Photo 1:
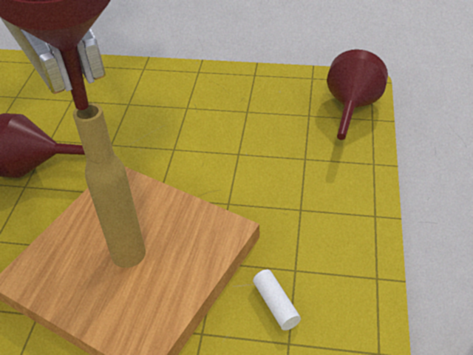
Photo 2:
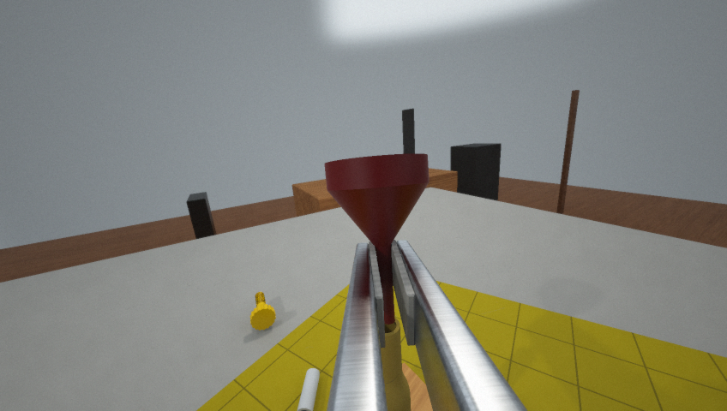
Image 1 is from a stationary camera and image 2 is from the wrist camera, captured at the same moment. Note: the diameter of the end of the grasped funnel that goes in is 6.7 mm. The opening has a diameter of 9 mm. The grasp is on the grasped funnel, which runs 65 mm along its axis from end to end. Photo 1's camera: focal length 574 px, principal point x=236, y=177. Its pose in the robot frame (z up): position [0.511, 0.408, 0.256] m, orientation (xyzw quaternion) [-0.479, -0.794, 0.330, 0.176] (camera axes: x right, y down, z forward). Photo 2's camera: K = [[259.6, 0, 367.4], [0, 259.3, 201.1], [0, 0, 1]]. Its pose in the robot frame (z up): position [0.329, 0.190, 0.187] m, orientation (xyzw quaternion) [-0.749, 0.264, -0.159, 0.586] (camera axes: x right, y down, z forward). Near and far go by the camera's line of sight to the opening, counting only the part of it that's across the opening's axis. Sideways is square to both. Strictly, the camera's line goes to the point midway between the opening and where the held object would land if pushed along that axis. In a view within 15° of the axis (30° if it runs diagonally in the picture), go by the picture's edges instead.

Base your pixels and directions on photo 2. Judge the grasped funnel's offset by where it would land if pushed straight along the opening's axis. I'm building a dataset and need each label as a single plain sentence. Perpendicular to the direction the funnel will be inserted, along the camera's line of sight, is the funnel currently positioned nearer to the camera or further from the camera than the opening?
It is positioned nearer to the camera.
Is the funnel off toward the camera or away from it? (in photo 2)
toward
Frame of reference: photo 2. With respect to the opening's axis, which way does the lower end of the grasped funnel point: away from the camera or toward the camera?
Toward
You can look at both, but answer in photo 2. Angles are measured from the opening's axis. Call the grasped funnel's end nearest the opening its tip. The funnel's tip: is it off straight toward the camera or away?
Toward, by 10°.
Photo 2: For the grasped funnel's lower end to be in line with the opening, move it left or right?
Left
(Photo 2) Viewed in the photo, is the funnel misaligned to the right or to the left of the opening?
Right
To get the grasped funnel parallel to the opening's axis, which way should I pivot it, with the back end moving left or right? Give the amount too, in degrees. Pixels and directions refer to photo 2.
1° right
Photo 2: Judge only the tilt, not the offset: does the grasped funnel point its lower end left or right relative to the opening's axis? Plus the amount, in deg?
1° right
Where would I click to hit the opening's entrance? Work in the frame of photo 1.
x=87, y=111
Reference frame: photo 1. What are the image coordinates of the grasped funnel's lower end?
x=82, y=105
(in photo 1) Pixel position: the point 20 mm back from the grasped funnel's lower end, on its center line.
x=72, y=69
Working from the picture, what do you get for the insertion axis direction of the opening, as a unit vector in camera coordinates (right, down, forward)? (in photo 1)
[0.04, 0.69, 0.72]
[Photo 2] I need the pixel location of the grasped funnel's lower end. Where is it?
x=388, y=320
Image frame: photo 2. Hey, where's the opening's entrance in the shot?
x=385, y=325
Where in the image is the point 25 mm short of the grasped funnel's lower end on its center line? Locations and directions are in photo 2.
x=383, y=261
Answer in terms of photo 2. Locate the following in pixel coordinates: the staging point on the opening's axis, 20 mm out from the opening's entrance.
x=382, y=283
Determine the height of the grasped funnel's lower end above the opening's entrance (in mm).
3.1
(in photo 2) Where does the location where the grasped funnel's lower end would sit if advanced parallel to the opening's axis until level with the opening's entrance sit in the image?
x=388, y=327
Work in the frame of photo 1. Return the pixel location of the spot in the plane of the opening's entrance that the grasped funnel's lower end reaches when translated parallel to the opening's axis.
x=83, y=111
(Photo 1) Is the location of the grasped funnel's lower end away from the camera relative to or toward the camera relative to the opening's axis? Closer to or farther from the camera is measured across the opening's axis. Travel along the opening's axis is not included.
Away
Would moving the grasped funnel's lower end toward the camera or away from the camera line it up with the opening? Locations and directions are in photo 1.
Toward
